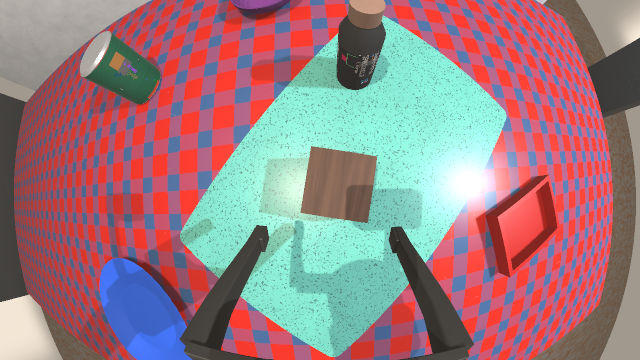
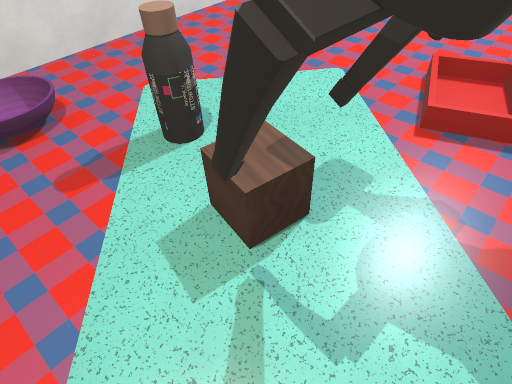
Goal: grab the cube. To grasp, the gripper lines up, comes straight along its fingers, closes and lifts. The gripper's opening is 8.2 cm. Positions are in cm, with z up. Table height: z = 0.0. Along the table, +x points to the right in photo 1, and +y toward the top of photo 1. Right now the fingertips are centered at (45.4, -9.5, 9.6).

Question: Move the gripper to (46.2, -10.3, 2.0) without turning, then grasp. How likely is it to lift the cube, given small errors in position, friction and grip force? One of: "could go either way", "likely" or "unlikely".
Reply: unlikely

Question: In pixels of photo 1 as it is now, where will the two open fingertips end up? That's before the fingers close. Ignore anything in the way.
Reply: (296, 227) and (377, 228)

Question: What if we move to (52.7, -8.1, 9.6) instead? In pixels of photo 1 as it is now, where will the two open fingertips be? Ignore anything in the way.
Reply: (376, 212) and (477, 209)

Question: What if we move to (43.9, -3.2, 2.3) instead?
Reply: (273, 157) and (355, 157)
